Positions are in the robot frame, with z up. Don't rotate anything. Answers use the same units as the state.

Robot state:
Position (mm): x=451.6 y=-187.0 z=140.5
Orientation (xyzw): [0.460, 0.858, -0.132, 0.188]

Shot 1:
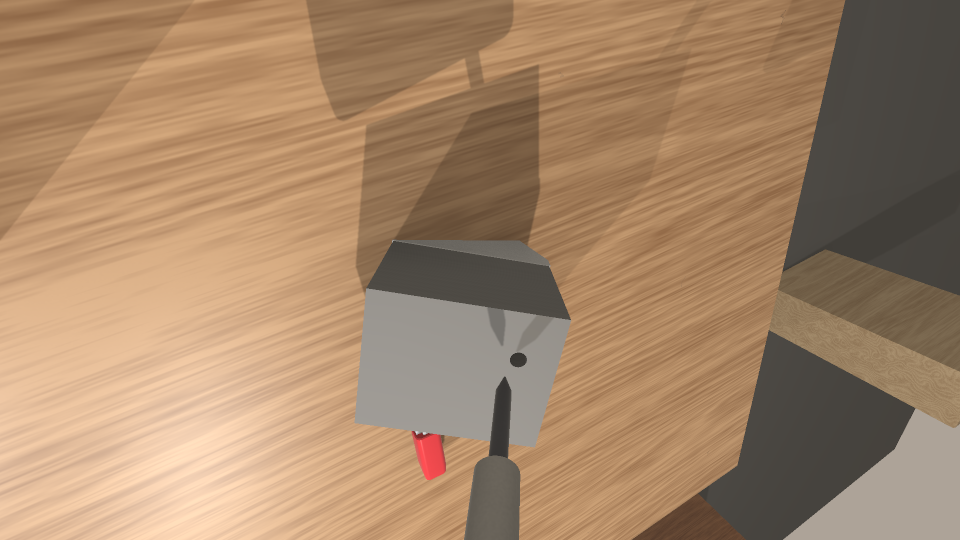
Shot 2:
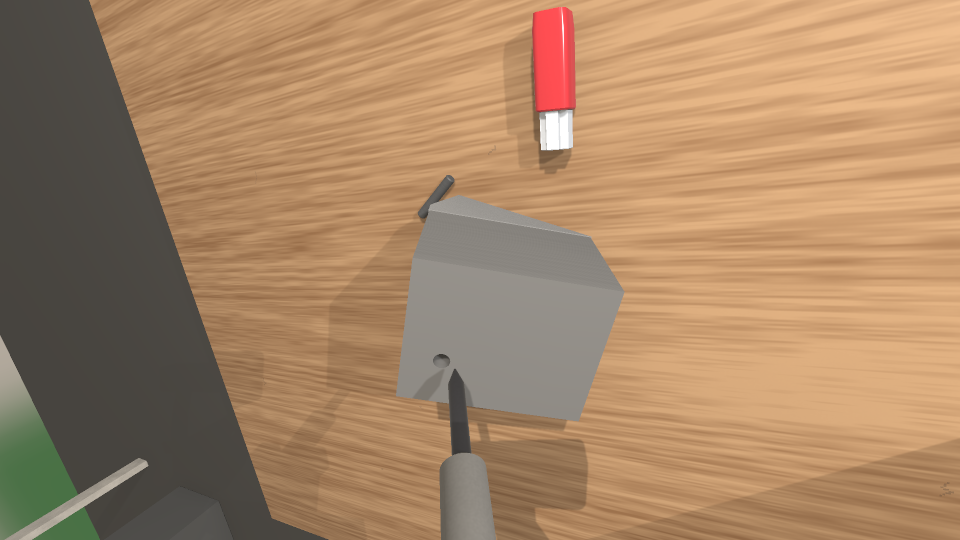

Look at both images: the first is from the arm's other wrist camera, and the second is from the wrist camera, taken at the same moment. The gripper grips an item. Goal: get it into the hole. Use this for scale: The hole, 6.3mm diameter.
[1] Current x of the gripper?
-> 451.6
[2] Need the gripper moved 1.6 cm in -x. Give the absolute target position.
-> x=435.6 y=-187.0 z=140.5
